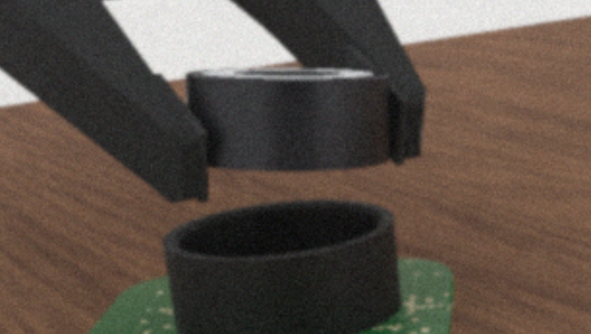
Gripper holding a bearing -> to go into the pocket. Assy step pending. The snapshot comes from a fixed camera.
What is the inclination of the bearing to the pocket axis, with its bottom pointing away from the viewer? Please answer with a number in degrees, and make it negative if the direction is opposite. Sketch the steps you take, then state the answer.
Bottom at (289, 159)
10 mm back along its center line: (288, 99)
If it were straight, that would be at (282, 100)
The difference has a component of 0.8 px away from the viewer
At about 0.94 px/mm, that's 0.8 / 0.94 = 0.9 mm
Its upper end leans asin(0.9 / 10) = 5° that way, so its bottom points toward the viewer
Answer: -5
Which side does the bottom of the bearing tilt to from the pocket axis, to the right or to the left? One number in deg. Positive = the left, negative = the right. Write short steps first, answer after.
Bottom at (289, 159)
10 mm back along its center line: (288, 99)
If it were straight, that would be at (282, 100)
The difference has a component of 6.2 px to the right
At about 6.03 px/mm, that's 6.2 / 6.03 = 1.0 mm
Its upper end leans asin(1.0 / 10) = 6° that way, so its bottom points to the left
Answer: 6
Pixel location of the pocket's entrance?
(278, 227)
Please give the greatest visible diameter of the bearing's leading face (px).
200 px
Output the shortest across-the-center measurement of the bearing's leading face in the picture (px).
23 px
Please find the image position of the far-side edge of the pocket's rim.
(276, 205)
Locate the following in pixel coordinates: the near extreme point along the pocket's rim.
(281, 253)
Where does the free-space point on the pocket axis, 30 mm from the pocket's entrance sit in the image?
(257, 50)
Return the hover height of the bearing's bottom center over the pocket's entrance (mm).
11.8 mm
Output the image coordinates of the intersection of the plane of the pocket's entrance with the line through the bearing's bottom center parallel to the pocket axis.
(297, 227)
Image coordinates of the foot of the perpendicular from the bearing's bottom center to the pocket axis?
(270, 160)
